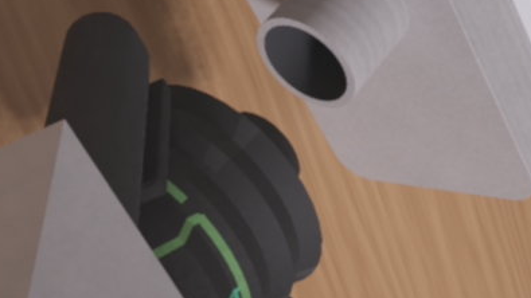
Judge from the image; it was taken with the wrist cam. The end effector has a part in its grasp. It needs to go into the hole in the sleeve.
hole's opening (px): (304, 64)
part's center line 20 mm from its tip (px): (168, 236)
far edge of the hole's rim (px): (288, 84)
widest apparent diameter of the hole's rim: 99 px
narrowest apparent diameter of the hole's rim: 54 px
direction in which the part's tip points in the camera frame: [0.65, -0.55, 0.52]
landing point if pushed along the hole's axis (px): (322, 79)
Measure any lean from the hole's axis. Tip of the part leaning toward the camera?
No
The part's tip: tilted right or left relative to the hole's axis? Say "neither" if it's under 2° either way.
right
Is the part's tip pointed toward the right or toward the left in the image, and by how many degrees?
Toward the right, 6°
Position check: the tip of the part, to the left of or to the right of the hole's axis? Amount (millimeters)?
right, 3 mm
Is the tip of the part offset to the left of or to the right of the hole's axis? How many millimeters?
right, 3 mm
